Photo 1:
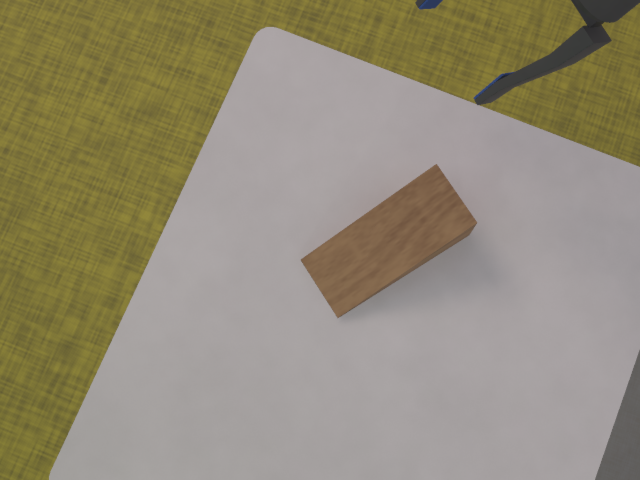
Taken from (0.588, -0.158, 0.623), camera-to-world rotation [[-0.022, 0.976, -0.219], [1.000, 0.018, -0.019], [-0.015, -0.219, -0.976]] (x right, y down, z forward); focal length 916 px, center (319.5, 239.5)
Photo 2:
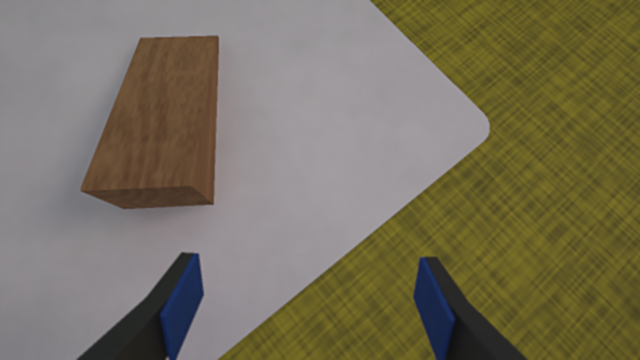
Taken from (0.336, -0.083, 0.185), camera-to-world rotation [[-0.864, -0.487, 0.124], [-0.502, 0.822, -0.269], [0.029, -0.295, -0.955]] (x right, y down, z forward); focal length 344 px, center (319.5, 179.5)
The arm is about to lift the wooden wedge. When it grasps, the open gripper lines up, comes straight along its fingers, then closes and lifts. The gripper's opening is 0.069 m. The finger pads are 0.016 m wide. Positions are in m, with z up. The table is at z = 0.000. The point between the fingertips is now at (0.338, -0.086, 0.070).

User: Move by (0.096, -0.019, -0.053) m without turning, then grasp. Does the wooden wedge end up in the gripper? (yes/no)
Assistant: yes

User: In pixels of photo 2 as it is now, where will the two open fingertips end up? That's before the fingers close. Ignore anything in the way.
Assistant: (101, 148) and (235, 151)
